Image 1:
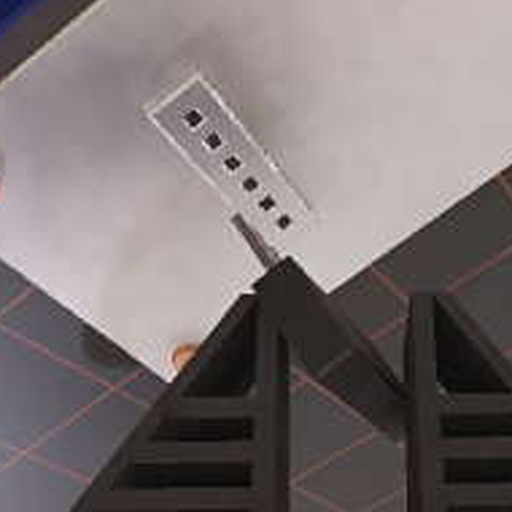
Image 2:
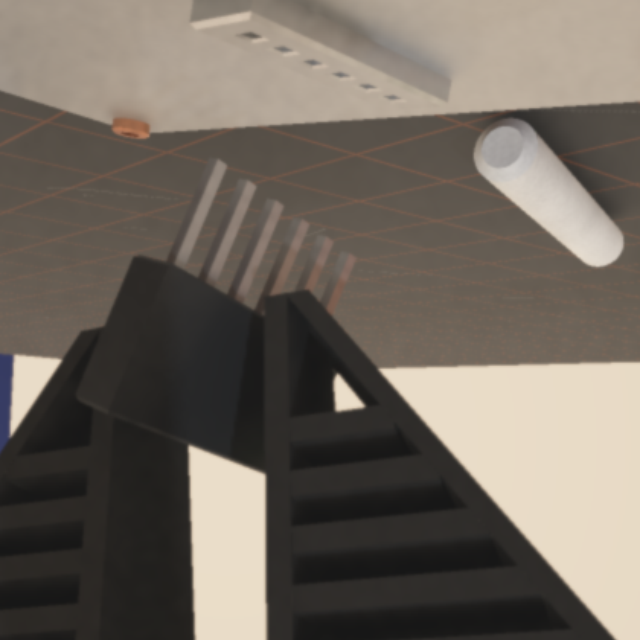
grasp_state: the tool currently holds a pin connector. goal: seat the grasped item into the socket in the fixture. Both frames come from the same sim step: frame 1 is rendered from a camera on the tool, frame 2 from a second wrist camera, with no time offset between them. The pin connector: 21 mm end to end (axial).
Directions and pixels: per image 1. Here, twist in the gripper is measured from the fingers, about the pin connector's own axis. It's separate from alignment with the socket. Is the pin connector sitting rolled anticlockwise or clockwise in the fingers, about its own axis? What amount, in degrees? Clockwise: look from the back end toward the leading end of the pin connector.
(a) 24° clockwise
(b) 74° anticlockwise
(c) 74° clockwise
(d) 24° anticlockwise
d

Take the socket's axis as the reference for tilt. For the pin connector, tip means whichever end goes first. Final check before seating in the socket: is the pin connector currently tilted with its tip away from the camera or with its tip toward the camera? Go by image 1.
It is tilted with its tip 13° toward the camera.

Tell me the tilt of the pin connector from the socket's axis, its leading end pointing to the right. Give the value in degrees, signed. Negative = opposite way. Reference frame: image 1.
-8

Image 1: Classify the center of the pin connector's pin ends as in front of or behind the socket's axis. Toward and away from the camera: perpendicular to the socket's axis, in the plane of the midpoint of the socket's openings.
behind

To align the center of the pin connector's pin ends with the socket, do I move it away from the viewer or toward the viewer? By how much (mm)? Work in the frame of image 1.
3 mm toward
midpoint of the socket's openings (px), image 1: (242, 175)
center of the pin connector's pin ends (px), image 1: (277, 258)
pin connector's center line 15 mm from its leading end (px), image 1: (347, 358)
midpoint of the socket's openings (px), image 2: (327, 70)
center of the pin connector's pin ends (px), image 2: (288, 211)
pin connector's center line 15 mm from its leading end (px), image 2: (218, 379)
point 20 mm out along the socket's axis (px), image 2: (288, 309)
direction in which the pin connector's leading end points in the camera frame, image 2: [0.39, -0.92, -0.01]
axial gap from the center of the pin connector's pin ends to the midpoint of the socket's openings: 12 mm
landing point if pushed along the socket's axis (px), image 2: (313, 59)
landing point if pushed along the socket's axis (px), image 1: (249, 197)
